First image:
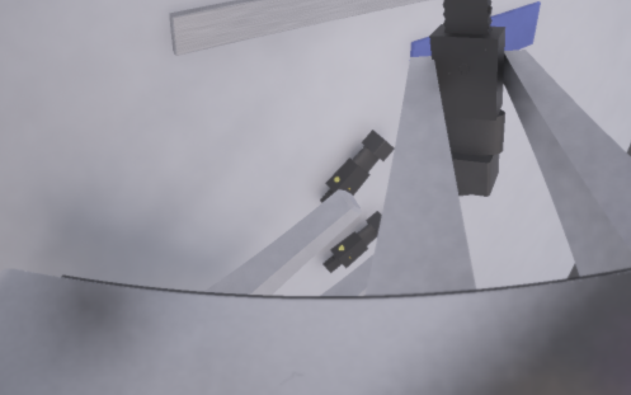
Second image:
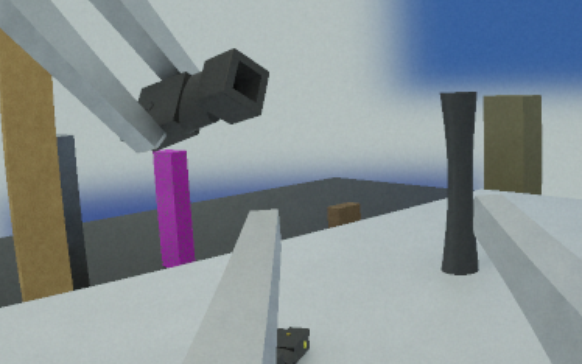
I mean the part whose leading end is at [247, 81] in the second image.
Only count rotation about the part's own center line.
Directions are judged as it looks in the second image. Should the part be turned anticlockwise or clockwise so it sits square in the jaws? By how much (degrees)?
clockwise, 21°
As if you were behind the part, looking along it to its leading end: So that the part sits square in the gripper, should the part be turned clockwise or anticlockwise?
anticlockwise
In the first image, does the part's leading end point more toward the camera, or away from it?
away
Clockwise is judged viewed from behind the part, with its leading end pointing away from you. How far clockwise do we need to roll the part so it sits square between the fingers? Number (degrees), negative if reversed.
-21
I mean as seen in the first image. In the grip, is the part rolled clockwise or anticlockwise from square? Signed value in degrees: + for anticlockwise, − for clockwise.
-21
